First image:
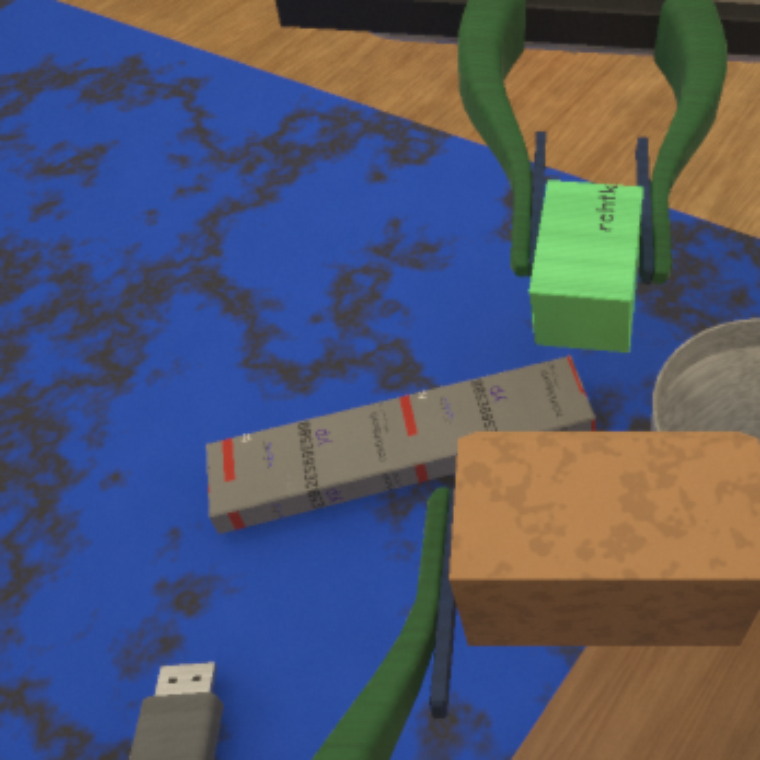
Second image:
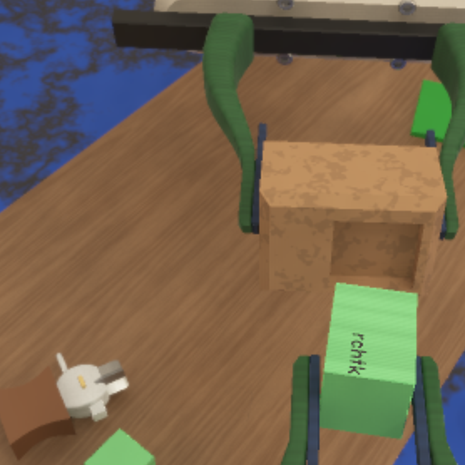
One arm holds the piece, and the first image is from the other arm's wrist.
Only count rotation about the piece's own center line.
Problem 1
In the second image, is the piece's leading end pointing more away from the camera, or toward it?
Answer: Away

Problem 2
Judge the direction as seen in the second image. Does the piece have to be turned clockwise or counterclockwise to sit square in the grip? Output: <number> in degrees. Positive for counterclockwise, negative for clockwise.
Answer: 5.4

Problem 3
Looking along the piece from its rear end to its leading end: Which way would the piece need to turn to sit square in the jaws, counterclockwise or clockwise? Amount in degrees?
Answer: 5.4° counterclockwise

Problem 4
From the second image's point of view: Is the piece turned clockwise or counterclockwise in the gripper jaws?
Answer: Clockwise
